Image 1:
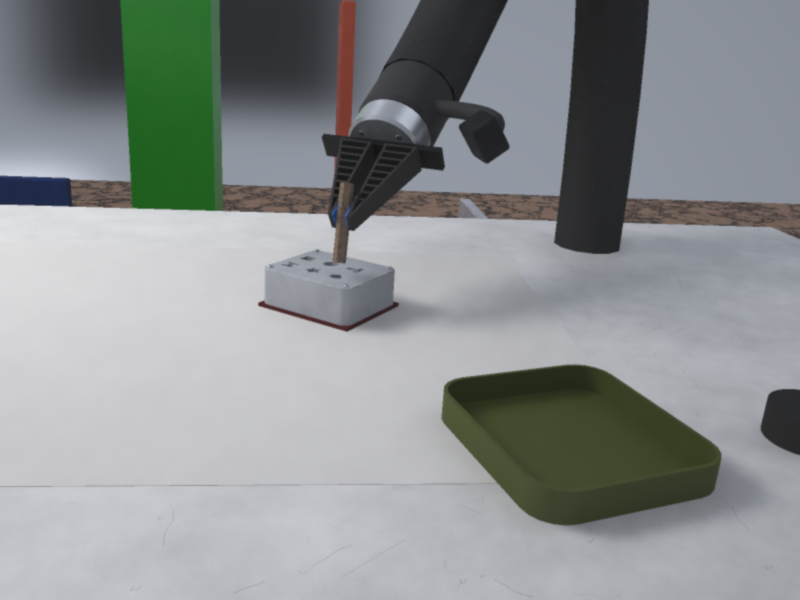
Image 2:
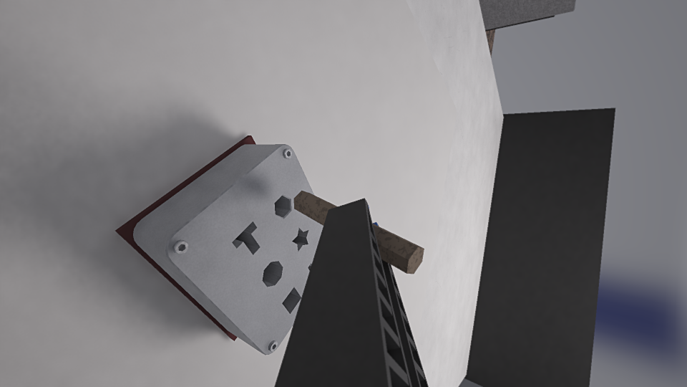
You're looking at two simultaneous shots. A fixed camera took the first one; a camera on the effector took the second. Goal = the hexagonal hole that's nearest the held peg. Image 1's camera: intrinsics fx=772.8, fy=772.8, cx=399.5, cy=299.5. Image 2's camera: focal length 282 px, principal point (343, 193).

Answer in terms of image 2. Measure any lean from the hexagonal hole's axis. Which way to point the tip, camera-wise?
Toward the camera.
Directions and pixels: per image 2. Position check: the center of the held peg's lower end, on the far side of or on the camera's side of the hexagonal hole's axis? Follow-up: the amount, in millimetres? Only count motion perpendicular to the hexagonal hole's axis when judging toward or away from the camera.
0.9 mm to the camera's side
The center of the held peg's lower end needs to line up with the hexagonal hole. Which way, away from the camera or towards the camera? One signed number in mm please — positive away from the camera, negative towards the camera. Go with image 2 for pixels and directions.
0.9
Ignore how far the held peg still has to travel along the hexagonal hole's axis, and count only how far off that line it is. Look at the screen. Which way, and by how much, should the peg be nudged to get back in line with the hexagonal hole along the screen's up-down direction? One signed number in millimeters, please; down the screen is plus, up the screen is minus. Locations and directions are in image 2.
+4.4 mm
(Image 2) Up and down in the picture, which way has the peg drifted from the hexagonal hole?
Up
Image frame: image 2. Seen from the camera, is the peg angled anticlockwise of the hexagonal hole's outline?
Yes
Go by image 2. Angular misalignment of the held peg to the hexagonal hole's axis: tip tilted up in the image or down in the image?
Up
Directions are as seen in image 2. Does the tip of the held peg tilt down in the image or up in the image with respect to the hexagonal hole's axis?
Up
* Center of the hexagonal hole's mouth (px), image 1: (336, 276)
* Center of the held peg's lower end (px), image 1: (339, 262)
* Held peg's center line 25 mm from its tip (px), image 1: (342, 230)
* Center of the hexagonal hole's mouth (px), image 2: (283, 206)
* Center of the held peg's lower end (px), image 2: (302, 200)
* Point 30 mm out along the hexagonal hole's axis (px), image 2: (330, 215)
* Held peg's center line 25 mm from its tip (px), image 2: (338, 219)
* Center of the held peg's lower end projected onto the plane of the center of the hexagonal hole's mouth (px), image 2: (283, 197)
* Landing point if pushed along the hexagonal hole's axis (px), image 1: (338, 277)
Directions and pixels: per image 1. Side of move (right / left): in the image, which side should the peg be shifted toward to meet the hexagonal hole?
Left
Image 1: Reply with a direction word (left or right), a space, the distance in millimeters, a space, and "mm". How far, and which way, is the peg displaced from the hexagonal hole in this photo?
right 1.4 mm
